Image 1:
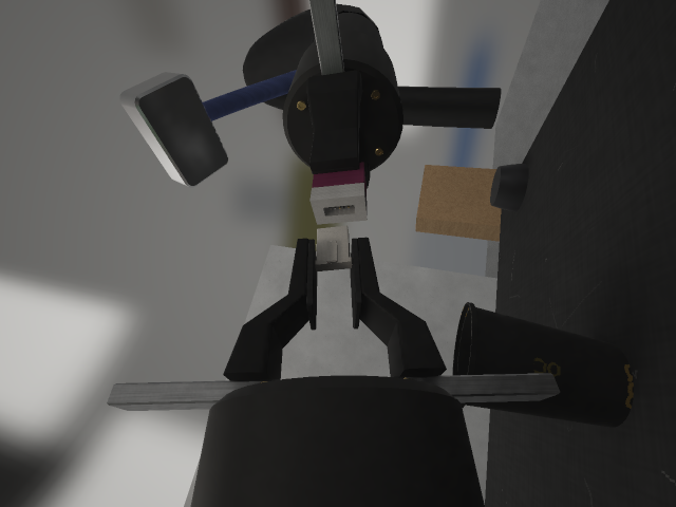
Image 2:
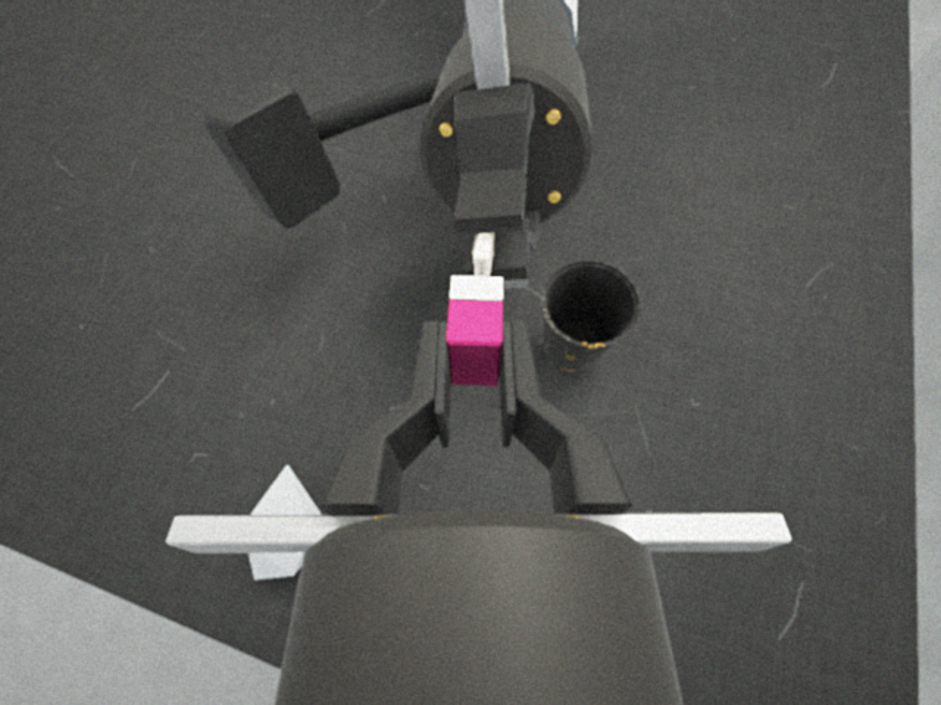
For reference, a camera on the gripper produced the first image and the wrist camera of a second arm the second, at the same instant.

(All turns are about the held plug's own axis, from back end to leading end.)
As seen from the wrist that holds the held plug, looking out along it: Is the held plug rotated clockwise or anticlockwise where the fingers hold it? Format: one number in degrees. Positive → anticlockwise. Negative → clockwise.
8
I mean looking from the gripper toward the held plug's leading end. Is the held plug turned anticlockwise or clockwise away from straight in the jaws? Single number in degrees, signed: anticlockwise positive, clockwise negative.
8
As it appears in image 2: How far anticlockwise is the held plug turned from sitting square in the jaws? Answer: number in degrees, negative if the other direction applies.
-8
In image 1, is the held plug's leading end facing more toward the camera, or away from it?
Away
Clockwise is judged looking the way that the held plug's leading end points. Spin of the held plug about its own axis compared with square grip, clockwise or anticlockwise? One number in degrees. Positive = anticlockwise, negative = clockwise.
8
